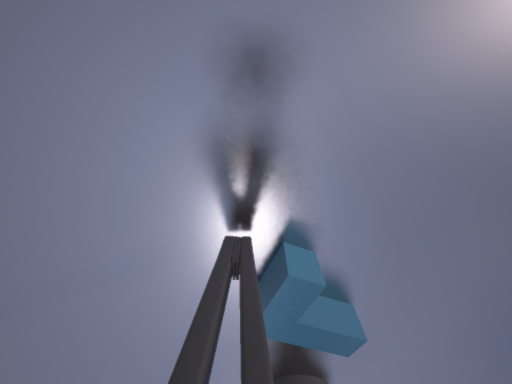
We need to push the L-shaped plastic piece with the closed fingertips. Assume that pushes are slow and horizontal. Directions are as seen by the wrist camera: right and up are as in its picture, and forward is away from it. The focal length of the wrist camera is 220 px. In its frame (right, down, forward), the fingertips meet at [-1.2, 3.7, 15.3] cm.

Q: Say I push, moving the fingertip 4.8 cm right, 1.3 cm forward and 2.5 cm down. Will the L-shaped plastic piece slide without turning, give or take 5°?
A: No

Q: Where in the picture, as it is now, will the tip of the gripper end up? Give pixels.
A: [302, 273]

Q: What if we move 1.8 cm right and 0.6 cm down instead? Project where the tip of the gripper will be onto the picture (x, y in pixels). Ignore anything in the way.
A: [263, 253]

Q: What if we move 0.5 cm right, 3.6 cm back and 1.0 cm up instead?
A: [241, 242]

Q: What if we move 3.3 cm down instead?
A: [238, 292]

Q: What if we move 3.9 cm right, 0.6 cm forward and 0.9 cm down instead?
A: [292, 256]
